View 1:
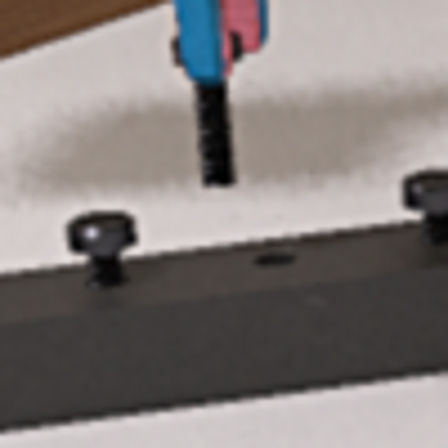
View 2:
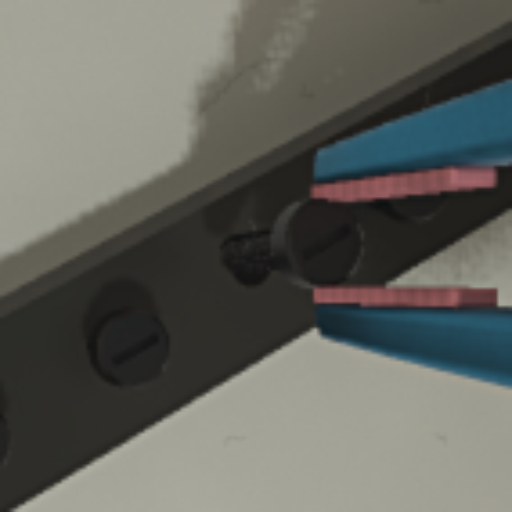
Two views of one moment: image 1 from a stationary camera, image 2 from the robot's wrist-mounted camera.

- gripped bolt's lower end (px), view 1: [219, 184]
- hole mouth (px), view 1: [274, 259]
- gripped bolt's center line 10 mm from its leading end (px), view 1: [212, 112]
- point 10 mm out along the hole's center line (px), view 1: [267, 188]
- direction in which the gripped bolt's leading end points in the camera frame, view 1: [0.05, 0.95, 0.31]
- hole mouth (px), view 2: [251, 264]
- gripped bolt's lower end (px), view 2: [236, 253]
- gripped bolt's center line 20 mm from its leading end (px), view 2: [324, 242]
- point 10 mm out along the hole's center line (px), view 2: [289, 263]
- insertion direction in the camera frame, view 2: [-0.33, 0.00, 0.95]
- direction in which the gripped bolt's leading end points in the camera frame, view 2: [-0.33, 0.05, 0.94]
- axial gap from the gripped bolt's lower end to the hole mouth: 10.0 mm
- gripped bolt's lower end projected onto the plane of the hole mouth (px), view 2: [200, 255]
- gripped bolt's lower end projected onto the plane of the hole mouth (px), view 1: [227, 255]
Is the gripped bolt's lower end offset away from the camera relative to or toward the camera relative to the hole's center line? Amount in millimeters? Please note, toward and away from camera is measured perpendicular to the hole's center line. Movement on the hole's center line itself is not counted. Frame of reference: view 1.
away, 3.9 mm
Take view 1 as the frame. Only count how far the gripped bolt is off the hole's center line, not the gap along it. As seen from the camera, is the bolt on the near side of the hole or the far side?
far
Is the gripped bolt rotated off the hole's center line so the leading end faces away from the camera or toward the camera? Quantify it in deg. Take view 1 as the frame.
toward, 2 degrees
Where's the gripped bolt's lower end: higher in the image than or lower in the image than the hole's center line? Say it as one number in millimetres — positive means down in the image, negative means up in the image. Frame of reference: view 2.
-1.4
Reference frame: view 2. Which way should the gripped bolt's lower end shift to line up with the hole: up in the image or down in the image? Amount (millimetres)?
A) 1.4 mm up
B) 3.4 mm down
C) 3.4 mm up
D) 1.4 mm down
D
